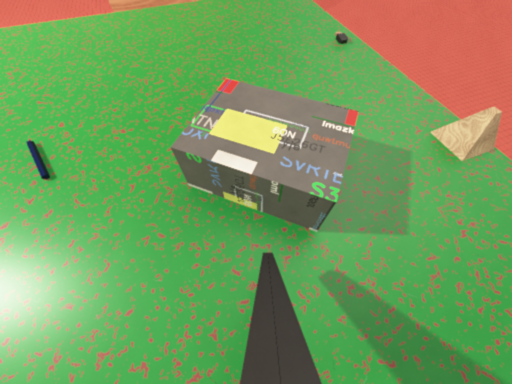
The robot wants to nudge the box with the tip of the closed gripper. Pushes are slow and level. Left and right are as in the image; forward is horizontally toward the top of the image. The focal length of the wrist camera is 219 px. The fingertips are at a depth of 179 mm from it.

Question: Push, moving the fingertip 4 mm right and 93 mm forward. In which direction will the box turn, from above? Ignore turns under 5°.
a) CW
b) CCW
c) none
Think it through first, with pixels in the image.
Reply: The push goes from (267, 257) to (268, 166).
In the image, it goes mostly up.
The center of mass is at (268, 150). Projected to the push's height, it's at (269, 143).
The push's line passes through the center of mass.
Pushing up, through the center of mass, slides it with almost no turn.
Answer: c
